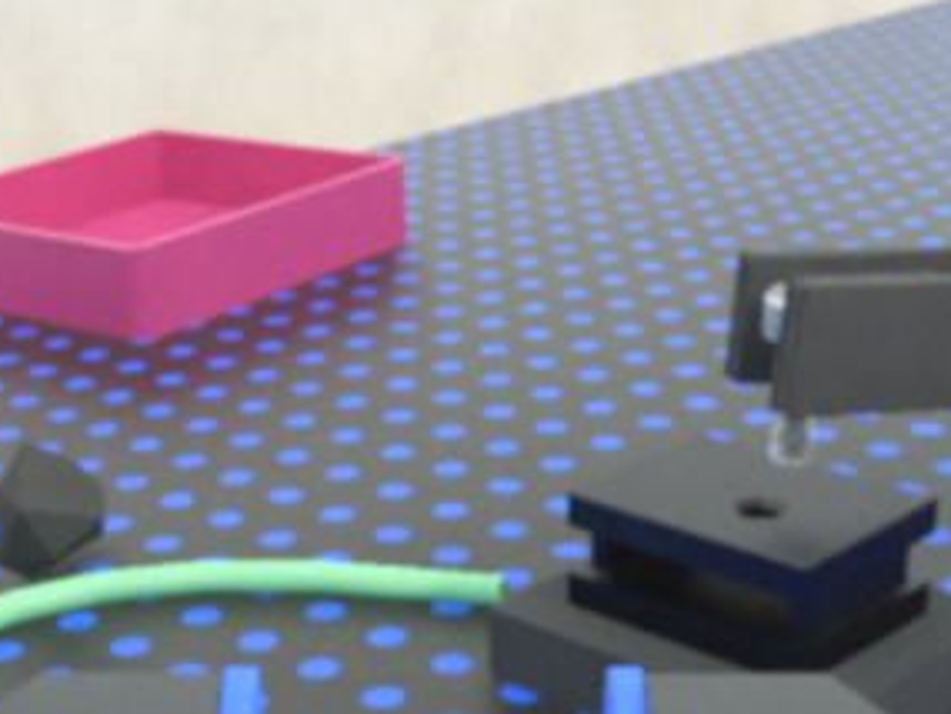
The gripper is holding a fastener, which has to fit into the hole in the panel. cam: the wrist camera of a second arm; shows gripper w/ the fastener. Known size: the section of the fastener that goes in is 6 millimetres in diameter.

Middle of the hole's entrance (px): (760, 508)
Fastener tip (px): (790, 458)
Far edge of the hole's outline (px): (760, 500)
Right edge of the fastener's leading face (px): (810, 459)
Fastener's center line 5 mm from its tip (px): (793, 427)
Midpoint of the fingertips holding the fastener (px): (759, 333)
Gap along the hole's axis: 7 mm
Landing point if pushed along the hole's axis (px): (787, 503)

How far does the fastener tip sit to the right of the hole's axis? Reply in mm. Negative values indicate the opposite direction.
4

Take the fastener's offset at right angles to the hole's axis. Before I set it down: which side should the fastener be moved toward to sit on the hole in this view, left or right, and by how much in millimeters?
Left, 4 millimeters

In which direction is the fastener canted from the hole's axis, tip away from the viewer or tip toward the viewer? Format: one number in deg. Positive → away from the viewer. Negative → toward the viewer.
2

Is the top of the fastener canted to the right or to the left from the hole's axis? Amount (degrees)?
1° right

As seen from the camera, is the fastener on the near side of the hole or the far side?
far
